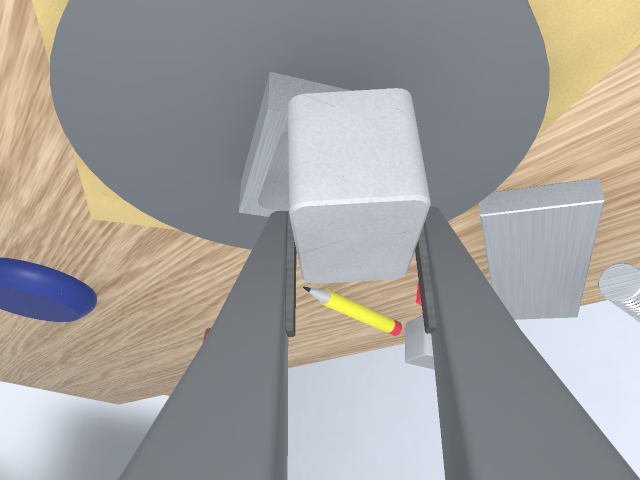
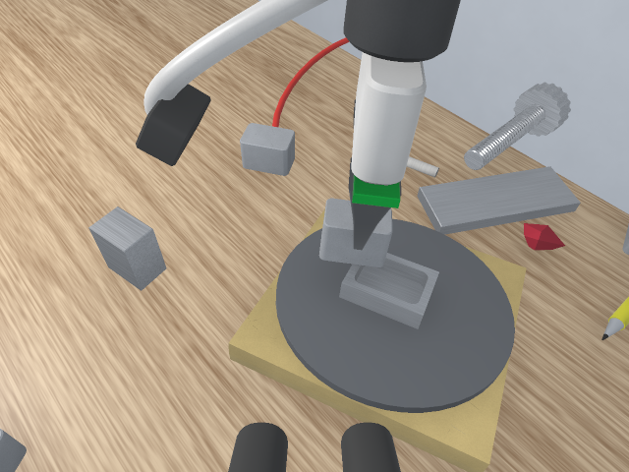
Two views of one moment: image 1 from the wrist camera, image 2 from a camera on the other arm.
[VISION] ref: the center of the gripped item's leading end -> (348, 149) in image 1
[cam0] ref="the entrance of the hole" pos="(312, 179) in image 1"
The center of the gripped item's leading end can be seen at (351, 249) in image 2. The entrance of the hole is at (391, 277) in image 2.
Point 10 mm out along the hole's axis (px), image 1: (312, 204)
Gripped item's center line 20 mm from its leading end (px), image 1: (353, 211)
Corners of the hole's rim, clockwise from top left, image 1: (282, 126), (382, 146), (334, 219), (255, 207)
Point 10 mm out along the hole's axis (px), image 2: (394, 267)
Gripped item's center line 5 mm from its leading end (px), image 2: (352, 244)
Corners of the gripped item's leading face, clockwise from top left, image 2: (322, 231), (382, 239), (382, 268), (319, 259)
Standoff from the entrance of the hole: 11.0 mm
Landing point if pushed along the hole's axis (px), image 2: (349, 260)
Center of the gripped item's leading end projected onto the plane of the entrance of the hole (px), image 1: (346, 118)

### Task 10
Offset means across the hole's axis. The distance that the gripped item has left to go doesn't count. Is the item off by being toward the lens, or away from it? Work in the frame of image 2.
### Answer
Away from the lens, 6.5 mm.

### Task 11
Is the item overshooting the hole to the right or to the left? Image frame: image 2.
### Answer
left

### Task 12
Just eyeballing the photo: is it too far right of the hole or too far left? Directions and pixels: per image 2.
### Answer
It's too far left.

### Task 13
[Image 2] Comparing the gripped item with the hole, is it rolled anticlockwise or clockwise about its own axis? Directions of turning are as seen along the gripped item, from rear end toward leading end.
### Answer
Anticlockwise

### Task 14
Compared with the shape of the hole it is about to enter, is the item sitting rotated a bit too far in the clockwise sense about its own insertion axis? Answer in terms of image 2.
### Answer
No

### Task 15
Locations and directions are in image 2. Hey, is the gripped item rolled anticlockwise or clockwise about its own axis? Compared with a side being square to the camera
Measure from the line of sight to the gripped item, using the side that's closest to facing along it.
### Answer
Anticlockwise
